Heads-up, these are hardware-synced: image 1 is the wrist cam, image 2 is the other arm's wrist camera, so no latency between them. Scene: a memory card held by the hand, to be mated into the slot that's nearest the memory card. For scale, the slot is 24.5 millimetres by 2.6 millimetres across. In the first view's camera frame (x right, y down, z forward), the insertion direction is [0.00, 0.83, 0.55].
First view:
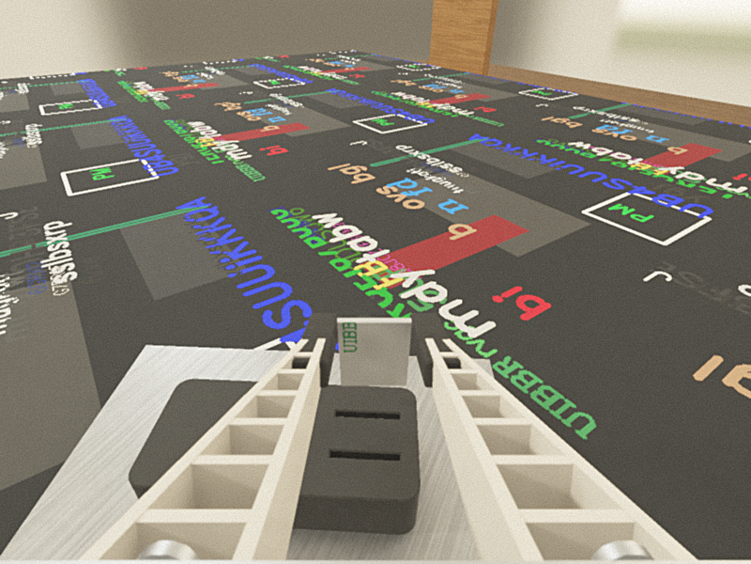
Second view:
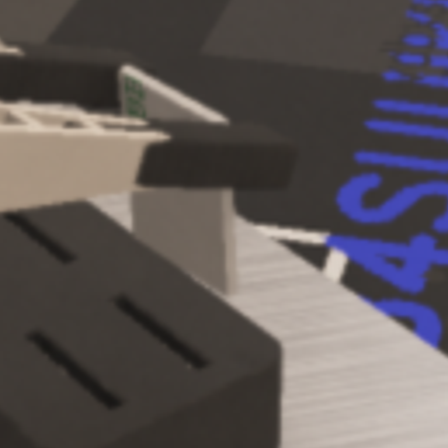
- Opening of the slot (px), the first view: [367, 414]
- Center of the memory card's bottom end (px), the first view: [373, 384]
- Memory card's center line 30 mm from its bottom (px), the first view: [374, 324]
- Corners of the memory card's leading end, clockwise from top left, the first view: [341, 381], [406, 381], [406, 386], [341, 386]
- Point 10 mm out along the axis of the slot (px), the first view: [367, 396]
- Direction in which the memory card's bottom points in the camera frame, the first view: [0.00, 0.80, 0.61]
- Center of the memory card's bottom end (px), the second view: [184, 265]
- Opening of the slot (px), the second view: [159, 330]
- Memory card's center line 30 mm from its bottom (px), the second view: [172, 105]
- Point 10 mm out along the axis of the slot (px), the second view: [158, 280]
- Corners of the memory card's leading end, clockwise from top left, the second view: [133, 237], [143, 232], [238, 293], [228, 299]
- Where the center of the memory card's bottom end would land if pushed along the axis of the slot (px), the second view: [185, 327]
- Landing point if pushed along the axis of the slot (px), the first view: [373, 406]
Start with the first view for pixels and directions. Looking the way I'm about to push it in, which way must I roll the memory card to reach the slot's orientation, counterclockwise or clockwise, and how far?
Clockwise, 3°.
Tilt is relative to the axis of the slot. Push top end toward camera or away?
away
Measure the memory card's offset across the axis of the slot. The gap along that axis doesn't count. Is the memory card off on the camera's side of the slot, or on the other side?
the other side
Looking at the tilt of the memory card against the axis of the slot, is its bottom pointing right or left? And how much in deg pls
0°
